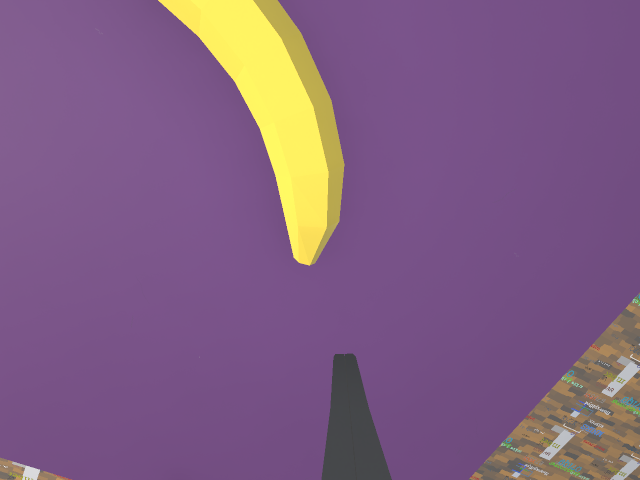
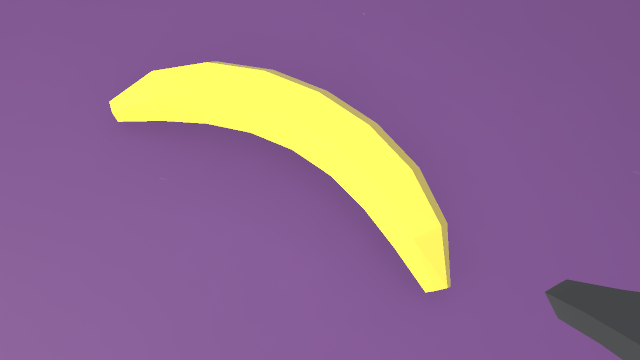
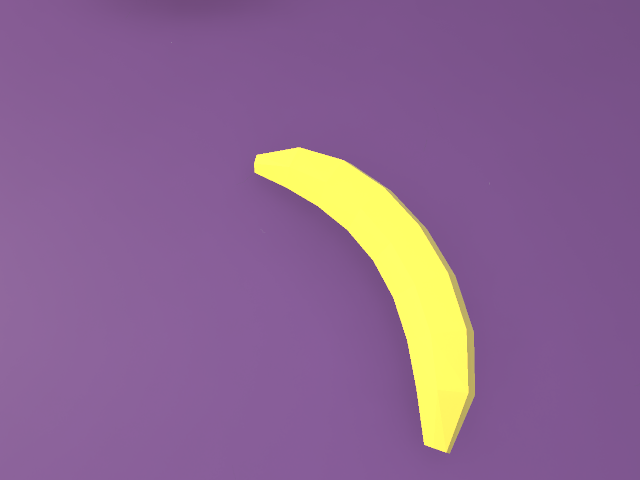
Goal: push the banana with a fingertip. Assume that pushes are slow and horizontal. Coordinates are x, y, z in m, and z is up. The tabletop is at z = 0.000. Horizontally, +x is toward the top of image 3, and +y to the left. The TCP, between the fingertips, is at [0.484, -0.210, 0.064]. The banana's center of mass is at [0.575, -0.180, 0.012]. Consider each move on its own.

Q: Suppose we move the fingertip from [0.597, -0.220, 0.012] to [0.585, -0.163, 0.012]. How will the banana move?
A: It slides, and turns counterclockwise by about 25° (seen from above).

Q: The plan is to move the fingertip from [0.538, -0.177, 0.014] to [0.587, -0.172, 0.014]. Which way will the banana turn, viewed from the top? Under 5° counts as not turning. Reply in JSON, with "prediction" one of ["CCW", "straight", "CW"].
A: {"prediction": "straight"}

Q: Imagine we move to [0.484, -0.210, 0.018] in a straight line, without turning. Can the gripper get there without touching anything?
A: Yes.

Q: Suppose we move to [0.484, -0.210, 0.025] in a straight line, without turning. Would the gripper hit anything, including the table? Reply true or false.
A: false
